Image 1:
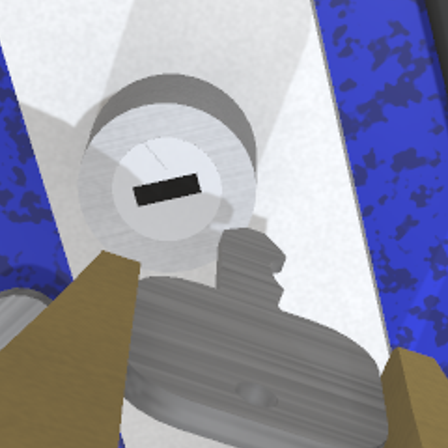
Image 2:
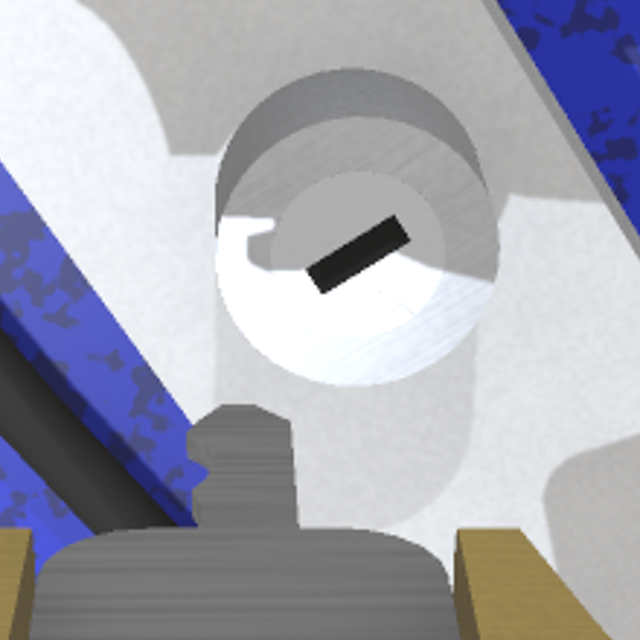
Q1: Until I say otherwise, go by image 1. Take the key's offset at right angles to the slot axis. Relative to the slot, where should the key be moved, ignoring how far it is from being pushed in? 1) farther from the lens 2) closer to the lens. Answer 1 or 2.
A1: 1

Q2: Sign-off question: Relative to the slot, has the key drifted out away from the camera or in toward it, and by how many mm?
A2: In toward the camera, 2.3 mm

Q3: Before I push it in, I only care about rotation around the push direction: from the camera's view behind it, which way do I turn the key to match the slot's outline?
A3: Counterclockwise

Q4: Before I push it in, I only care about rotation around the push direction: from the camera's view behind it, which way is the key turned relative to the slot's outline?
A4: Clockwise

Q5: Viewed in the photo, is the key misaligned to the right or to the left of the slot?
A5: Right
